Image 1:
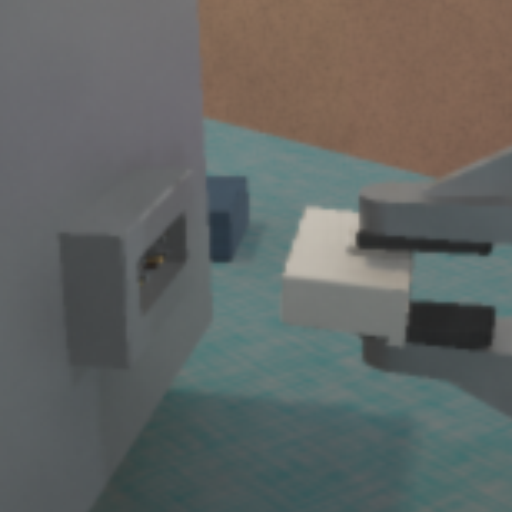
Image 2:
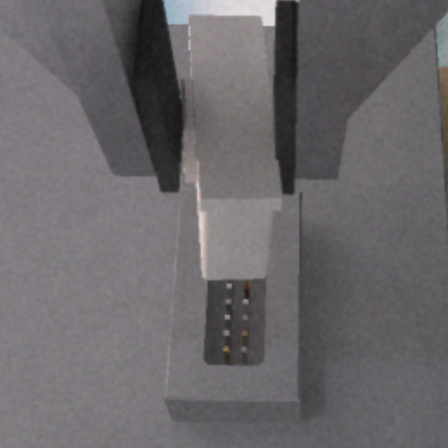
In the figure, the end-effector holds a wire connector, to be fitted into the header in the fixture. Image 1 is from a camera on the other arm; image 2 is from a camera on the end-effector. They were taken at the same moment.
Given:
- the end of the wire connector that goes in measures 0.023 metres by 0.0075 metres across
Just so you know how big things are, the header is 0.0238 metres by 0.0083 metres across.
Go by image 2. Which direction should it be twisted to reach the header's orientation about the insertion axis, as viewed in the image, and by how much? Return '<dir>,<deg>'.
clockwise,6
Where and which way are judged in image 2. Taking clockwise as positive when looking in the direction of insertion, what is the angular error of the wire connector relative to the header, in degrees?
-6°
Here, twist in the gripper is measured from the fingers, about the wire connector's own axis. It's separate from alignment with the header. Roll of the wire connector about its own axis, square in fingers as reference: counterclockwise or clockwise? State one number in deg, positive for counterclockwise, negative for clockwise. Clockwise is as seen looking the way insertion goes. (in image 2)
6
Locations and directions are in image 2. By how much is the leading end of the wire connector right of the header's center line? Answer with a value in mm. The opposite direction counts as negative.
0.2
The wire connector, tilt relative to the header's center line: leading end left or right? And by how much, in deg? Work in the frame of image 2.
Left, 6 degrees
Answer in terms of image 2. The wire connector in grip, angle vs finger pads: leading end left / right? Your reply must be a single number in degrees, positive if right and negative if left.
-5
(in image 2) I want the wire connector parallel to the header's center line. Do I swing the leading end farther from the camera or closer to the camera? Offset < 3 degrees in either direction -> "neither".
neither
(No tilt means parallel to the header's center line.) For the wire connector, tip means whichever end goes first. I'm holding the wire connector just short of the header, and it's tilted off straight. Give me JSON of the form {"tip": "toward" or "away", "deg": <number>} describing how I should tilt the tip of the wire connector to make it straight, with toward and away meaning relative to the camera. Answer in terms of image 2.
{"tip": "away", "deg": 2}
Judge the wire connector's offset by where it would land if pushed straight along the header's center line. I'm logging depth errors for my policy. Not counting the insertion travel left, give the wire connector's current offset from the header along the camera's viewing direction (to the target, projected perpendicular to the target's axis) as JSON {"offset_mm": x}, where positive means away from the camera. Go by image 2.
{"offset_mm": 1.9}
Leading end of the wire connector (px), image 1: [293, 262]
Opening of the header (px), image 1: [164, 261]
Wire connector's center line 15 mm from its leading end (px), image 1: [404, 275]
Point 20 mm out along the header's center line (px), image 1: [304, 267]
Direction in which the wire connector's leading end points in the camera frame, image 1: [-0.96, -0.09, 0.27]
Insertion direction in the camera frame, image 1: [-0.94, -0.01, 0.33]
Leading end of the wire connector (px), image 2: [228, 199]
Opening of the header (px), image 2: [236, 288]
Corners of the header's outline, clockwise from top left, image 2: [211, 216], [268, 217], [264, 365], [202, 365]
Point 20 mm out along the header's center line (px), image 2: [227, 203]
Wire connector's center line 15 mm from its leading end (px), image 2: [232, 108]
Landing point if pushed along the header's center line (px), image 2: [236, 276]
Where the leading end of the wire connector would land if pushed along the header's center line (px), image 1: [168, 256]
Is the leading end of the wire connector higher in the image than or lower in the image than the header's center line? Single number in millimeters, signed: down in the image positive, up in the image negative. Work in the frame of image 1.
-0.7
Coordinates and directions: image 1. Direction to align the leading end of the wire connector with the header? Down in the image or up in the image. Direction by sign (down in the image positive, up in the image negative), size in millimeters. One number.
0.7
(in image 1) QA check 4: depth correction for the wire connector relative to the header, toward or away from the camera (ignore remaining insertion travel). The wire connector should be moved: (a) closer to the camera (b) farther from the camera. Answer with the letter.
a
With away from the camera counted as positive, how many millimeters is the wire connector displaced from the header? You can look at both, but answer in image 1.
1.8 mm
